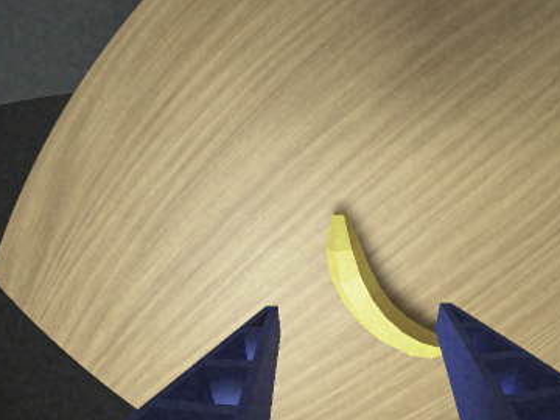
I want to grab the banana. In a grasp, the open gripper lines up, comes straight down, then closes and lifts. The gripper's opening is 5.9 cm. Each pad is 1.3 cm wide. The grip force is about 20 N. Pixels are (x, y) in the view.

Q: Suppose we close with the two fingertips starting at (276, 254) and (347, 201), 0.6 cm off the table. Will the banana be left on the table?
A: Yes.
